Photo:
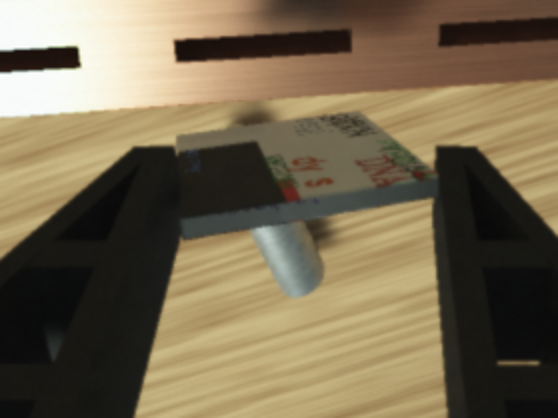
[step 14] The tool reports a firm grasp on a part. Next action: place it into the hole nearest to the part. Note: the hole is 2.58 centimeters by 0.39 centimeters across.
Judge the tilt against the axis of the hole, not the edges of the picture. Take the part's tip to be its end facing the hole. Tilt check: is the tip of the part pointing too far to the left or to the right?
left
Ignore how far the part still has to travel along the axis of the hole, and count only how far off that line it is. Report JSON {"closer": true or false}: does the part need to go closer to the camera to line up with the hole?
{"closer": true}
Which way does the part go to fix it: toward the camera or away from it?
Toward the camera, 5.2 mm.
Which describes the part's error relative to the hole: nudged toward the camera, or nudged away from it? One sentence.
It's nudged away from the camera.
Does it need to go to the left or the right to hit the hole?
left
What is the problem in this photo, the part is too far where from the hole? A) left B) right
B
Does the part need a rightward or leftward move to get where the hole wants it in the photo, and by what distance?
Leftward, 1.2 mm
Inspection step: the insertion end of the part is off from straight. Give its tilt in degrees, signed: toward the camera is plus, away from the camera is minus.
-20.1°
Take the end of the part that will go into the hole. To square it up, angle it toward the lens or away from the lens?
Toward the lens
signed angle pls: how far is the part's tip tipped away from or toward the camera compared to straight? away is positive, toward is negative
+20.1°
